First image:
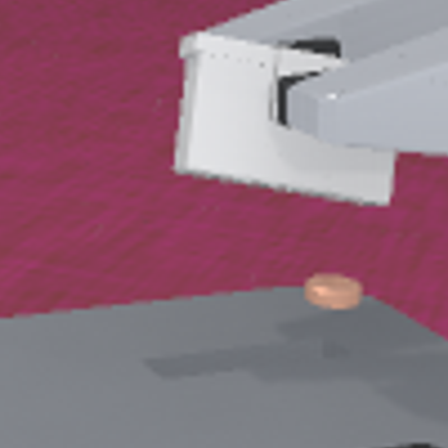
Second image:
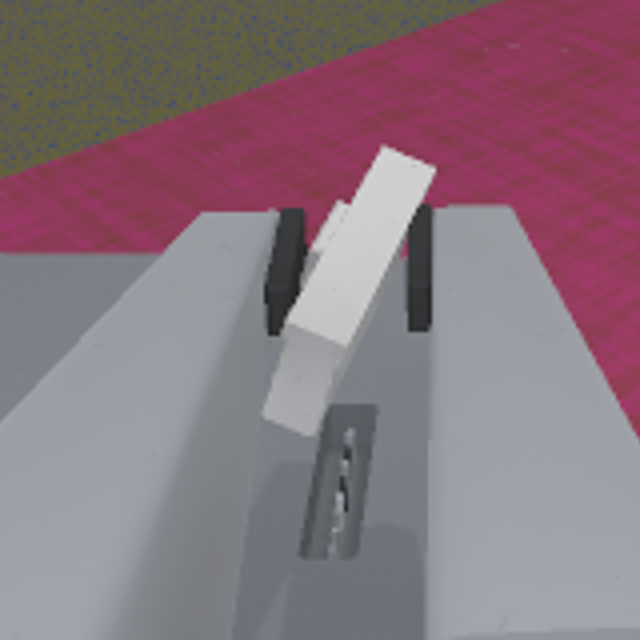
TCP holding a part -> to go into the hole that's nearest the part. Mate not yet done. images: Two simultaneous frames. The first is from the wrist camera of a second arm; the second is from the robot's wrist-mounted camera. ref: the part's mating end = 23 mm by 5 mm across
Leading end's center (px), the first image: (282, 188)
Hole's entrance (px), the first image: (248, 357)
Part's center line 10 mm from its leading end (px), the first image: (294, 95)
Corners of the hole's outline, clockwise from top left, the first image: (139, 360), (326, 336), (354, 354), (164, 379)
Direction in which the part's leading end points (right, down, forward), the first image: [-0.13, 0.99, 0.04]
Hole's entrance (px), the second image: (340, 475)
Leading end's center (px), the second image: (331, 339)
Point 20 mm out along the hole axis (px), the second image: (331, 313)
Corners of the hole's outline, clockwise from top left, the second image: (326, 403), (378, 403), (357, 559), (297, 559)
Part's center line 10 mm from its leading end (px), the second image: (355, 270)
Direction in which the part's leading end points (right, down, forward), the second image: [-0.32, 0.71, 0.63]
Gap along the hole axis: 18.7 mm
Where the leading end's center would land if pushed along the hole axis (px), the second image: (340, 492)
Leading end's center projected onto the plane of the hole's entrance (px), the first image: (267, 354)

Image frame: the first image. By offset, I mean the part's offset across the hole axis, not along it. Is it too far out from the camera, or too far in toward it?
Too far out from the camera, 1.5 mm.

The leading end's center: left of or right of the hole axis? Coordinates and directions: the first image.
Right

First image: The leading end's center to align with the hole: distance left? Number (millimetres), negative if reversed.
2.0

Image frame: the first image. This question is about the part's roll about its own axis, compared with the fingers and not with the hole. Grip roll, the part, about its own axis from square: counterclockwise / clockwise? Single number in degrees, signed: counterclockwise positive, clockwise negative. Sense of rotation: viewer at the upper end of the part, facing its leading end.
-18

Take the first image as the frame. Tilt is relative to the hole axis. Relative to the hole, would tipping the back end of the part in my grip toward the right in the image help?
No

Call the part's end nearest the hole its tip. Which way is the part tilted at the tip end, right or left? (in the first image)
Left

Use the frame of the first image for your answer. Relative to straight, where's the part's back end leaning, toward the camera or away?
It's leaning away from the camera.

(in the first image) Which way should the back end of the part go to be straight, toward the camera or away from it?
Toward the camera, by 21°.

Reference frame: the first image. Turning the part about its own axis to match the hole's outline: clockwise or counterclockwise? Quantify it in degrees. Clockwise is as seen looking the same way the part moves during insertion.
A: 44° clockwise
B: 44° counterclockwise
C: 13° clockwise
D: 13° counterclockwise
D

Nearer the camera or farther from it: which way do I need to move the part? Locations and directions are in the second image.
Farther from it.

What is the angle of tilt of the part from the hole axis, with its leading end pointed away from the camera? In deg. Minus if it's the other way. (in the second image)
16

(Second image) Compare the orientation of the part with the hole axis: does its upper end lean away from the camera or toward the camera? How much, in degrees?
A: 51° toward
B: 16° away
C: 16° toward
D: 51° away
C
